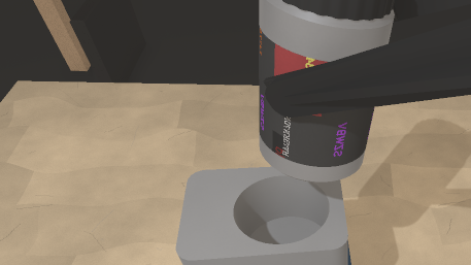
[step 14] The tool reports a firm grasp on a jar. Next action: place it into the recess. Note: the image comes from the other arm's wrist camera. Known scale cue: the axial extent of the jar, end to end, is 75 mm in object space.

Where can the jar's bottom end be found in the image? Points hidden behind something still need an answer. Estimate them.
(312, 152)

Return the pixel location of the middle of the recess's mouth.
(282, 207)

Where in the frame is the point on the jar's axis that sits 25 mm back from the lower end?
(318, 99)

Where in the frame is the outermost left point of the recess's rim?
(233, 212)

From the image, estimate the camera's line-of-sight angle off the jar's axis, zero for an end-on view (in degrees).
55

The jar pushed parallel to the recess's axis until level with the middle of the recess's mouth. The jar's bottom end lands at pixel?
(316, 203)

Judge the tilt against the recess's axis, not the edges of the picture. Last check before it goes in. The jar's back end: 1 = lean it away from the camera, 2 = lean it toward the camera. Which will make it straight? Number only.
2

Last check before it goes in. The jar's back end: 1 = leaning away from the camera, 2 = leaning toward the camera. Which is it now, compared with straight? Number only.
1

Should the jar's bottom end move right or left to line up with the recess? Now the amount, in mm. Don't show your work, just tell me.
16.6 mm left

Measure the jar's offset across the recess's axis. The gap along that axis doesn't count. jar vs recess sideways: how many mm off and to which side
16.6 mm, right
